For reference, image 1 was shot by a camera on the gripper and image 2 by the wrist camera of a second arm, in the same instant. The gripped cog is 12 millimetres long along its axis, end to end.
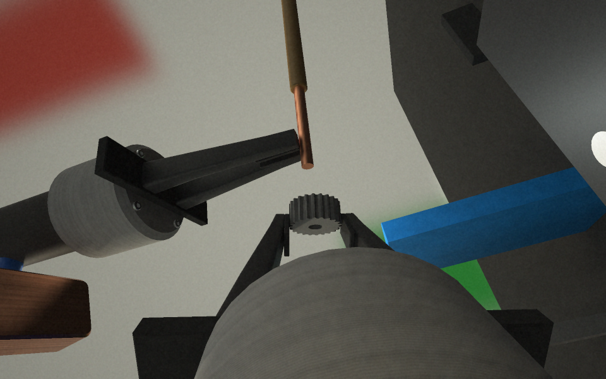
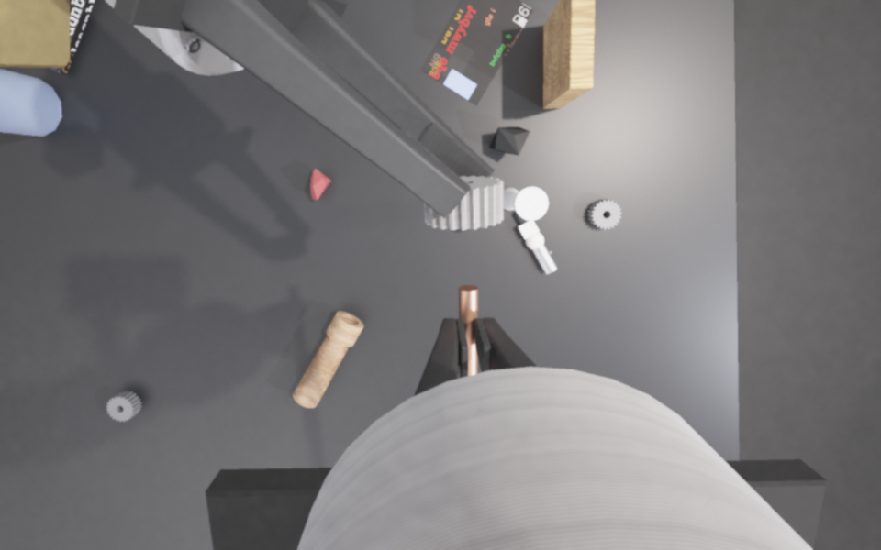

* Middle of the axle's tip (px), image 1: [307, 166]
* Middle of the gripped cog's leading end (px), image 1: [314, 204]
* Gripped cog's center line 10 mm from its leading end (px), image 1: [315, 223]
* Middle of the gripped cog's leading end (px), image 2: [463, 219]
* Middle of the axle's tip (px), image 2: [468, 288]
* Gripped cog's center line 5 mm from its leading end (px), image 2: [463, 204]
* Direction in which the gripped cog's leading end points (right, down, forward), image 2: [0.05, 0.93, 0.36]
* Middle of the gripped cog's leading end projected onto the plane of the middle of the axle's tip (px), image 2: [464, 286]
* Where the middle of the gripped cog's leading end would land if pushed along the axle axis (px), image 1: [309, 164]

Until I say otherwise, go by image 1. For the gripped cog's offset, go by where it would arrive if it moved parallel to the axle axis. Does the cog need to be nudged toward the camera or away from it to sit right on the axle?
Away from it

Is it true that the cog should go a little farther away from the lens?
Yes

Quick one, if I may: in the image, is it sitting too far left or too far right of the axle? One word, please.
right

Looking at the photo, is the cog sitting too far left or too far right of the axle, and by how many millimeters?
Too far right, 1.2 mm

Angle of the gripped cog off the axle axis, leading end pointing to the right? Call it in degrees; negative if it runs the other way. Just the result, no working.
+3.9

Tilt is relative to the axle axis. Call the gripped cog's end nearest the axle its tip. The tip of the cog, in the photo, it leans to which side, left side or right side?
right

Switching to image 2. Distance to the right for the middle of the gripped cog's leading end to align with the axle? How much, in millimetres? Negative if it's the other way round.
+1.4

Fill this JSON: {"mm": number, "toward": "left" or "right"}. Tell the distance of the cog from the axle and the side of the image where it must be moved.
{"mm": 1.4, "toward": "right"}

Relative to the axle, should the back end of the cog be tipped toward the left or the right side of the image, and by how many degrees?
Toward the right side, 1.6 degrees

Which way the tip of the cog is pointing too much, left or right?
It points too much to the right.
